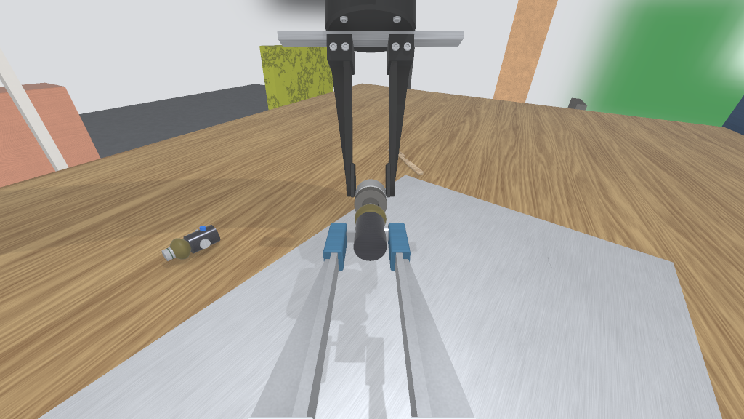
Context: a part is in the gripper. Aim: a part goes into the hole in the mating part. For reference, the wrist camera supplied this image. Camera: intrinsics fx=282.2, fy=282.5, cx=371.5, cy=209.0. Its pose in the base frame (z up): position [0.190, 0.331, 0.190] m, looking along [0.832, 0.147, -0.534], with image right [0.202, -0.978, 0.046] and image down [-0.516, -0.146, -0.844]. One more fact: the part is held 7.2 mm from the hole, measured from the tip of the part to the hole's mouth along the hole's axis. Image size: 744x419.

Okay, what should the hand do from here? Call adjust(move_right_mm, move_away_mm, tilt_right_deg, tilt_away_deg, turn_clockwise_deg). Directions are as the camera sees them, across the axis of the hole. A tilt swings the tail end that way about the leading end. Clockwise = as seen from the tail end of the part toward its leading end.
adjust(0.0, 0.0, 0, 0, 0)
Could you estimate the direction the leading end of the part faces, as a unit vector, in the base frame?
[0.98, 0.20, -0.10]
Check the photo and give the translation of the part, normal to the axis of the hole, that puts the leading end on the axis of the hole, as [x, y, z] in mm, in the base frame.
[0.0, 0.0, 0.0]
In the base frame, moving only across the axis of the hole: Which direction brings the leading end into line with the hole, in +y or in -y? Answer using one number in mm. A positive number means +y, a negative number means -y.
0
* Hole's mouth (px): (370, 205)
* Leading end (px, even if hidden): (370, 210)
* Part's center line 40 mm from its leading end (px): (370, 241)
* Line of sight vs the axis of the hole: 26 degrees
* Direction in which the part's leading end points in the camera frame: [0.00, -0.45, 0.89]
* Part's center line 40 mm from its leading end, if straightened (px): (370, 241)
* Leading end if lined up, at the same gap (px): (370, 210)
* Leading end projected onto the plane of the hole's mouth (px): (370, 205)
